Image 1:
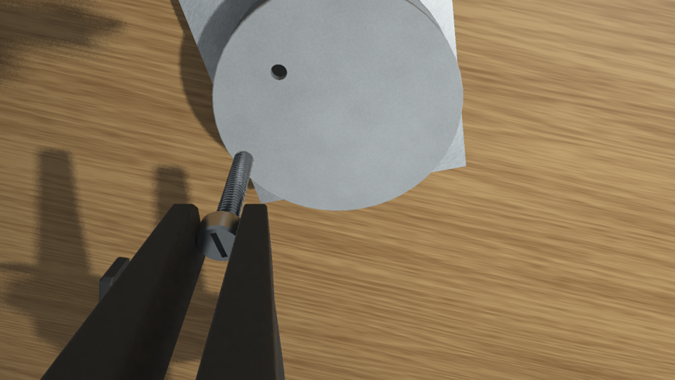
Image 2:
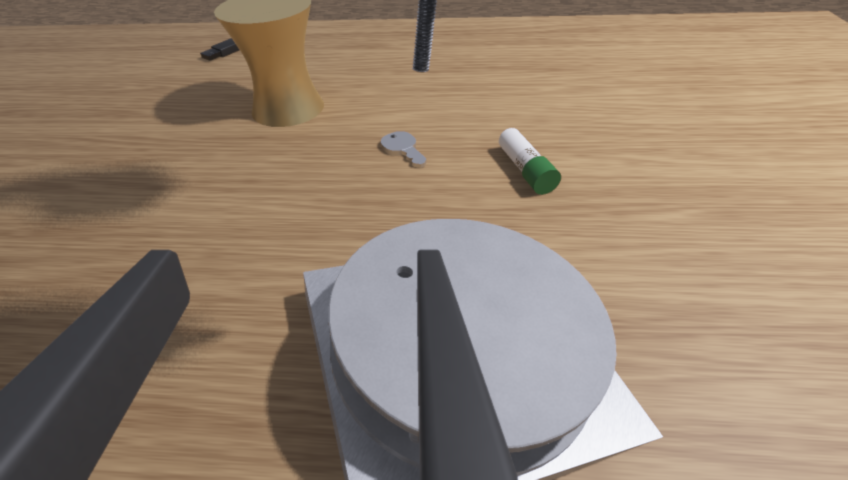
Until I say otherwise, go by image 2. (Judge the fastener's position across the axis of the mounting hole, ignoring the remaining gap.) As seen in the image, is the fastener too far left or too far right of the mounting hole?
Too far left

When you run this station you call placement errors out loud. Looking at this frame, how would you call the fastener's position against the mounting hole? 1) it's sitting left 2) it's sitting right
1

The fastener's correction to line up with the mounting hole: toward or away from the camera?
Toward
